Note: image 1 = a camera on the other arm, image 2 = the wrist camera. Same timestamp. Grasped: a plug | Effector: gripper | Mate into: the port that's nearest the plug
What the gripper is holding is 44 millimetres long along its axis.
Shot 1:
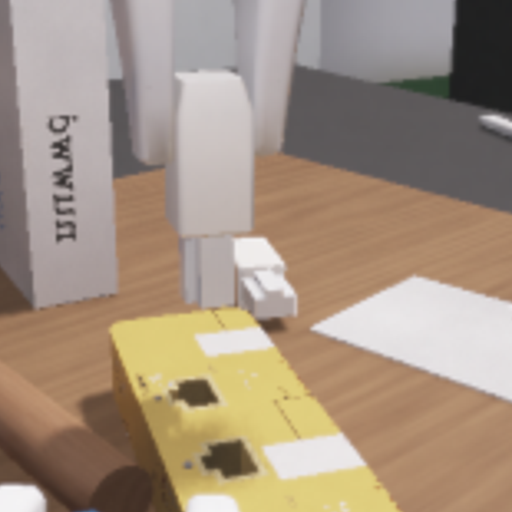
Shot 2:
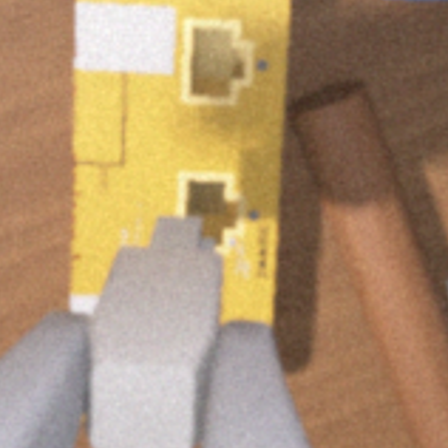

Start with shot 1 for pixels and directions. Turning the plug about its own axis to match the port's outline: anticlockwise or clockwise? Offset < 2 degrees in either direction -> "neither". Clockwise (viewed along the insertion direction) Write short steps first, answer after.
Across its tip, its midline runs from x=188, y=299 to x=231, y=294
Matched to the port, that would run from x=188, y=299 to x=231, y=294
So it's rolled about 0°
=> neither

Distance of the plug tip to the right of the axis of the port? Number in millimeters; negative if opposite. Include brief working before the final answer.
Tip at x=210, y=296, port at x=197, y=392
Gap along the axis ≈ 22.0 mm
Pushed straight in, it lands at x=211, y=394
Its miss has a component of 13.9 px to the right
Scale that way ≈ 4.82 px/mm
Offset = 13.9 / 4.82 = 2.9 mm
=> +2.9

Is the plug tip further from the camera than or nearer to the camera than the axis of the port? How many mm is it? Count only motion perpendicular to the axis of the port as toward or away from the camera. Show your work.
Shot 1: tip at x=210, y=296, port at x=197, y=392
Shot 2: tip at x=178, y=252, port at x=204, y=213
Let g be the gap along the axis, d the offset away from shot 1's camera, and s the offset to the right in shot 1
s ≈ 2.9 mm
In shot 1 it looks 18.8 mm out along the axis: 0.88 g + 0.47 d = 18.8
In shot 2 it looks 6.4 mm out along the axis: 0.35 g + 0.93 d - 0.11 s = 6.4
Solving: g = 21.9 mm, d = -1.0 mm
=> nearer, 1.0 mm
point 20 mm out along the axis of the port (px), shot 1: x=195, y=304
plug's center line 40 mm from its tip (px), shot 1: x=207, y=97
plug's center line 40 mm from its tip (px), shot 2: x=146, y=390
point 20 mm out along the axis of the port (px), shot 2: x=196, y=259
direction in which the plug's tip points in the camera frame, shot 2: [-0.01, -0.19, 0.98]
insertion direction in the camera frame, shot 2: [-0.01, -0.19, 0.98]
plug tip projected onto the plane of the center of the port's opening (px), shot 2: x=190, y=202

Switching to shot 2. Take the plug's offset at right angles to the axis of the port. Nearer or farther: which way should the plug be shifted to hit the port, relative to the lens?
Farther

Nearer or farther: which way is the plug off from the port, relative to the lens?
Nearer
